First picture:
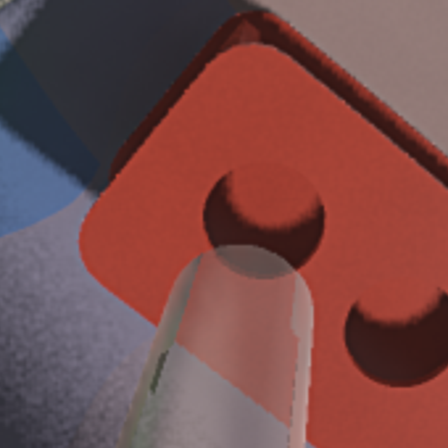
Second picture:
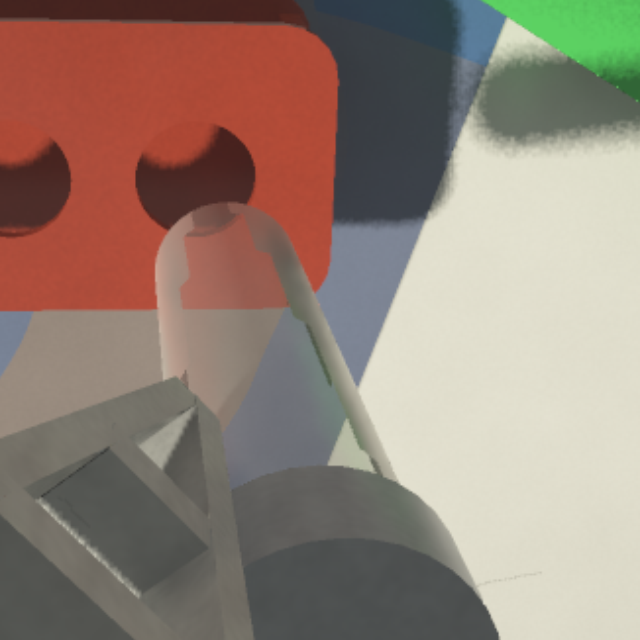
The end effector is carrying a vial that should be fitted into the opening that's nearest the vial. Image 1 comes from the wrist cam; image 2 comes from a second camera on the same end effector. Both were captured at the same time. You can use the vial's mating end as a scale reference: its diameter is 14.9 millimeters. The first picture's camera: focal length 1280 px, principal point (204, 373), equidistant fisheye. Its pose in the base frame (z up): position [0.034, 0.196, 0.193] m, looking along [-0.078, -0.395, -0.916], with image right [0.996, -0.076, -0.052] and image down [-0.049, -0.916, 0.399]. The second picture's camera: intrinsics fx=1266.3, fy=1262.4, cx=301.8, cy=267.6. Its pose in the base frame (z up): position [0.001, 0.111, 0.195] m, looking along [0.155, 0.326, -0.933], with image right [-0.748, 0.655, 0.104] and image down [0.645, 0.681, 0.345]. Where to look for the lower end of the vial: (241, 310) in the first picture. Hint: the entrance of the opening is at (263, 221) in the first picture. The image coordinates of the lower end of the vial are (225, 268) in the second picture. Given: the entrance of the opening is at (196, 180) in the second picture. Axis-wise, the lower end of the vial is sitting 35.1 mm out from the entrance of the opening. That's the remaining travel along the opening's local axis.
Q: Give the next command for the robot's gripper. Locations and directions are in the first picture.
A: Tilt the vial's back end 3 deg right, pivoting on its tip. Shift the vial 2 mm right and 1 mm farther from the camera. Then slide it straight in.
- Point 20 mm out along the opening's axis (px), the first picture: (262, 271)
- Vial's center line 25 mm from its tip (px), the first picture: (218, 419)
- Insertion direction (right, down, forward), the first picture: [0.05, -0.40, 0.92]
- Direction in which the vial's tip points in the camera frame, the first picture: [0.10, -0.42, 0.90]
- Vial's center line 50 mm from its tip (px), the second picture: (281, 486)
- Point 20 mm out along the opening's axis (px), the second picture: (200, 228)
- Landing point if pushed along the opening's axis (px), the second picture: (212, 176)
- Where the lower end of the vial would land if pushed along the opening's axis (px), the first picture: (247, 213)
